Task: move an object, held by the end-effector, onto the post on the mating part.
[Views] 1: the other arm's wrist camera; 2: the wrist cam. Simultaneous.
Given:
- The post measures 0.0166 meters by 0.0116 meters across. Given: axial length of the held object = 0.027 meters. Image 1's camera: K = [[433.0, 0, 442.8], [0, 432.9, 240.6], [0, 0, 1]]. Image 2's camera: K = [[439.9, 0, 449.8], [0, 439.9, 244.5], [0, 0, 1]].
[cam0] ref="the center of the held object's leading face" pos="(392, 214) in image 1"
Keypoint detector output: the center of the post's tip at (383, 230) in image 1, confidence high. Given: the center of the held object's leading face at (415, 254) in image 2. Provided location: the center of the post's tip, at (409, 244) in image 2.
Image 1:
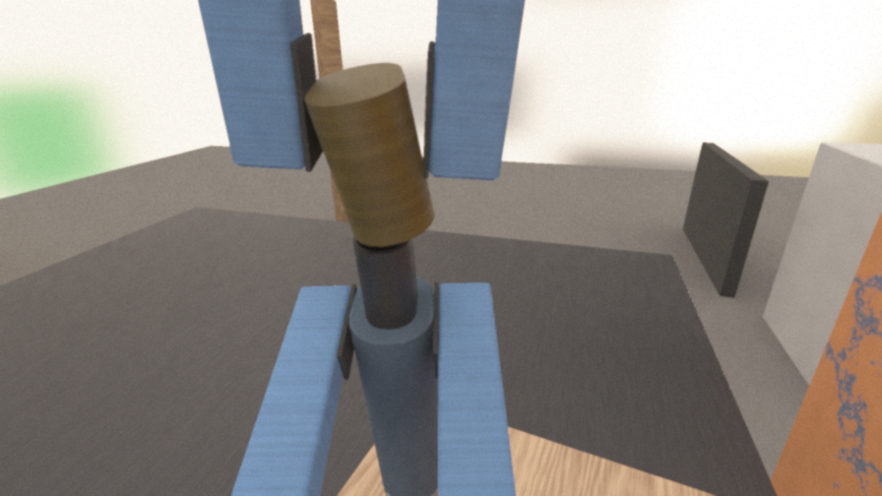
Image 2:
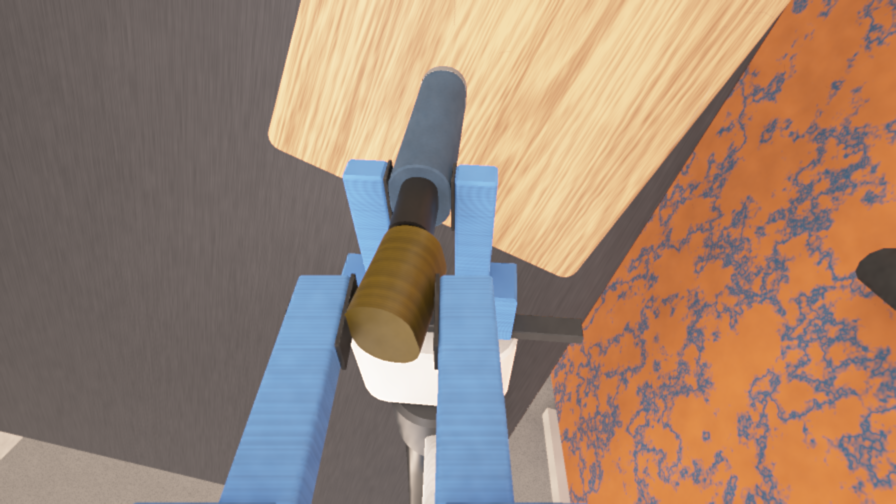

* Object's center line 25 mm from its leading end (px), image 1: (357, 91)
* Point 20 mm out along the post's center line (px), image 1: (371, 137)
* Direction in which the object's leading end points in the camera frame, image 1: [0.17, 0.79, 0.59]
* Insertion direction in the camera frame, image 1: [0.03, 0.82, 0.57]
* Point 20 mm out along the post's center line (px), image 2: (396, 300)
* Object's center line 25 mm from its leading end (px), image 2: (384, 331)
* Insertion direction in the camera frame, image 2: [0.09, -0.68, 0.73]
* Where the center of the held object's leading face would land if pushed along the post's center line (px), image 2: (417, 245)
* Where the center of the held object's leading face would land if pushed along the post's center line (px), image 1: (394, 230)
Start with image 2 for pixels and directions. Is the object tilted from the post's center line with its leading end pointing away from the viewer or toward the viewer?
Toward
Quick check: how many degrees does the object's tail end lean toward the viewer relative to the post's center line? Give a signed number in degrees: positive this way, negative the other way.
-4
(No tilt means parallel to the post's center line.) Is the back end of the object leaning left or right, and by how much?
Left, 8°
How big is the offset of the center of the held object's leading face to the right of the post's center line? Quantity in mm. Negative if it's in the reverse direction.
2
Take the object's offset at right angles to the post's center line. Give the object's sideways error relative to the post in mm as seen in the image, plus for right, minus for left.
+2 mm
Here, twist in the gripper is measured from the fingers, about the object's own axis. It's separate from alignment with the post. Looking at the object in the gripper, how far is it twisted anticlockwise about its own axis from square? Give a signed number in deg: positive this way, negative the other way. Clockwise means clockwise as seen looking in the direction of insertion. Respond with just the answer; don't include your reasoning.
10
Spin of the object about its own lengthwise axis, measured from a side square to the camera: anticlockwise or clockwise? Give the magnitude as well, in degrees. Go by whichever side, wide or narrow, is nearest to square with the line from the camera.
Anticlockwise, 28°
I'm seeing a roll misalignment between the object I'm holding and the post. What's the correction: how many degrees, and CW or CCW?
10° CW
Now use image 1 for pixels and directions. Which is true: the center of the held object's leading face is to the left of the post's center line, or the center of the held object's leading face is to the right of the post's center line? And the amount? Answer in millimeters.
Right, 2 mm
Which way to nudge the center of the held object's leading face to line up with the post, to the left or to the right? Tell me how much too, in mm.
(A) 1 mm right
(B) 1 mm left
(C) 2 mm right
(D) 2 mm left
D
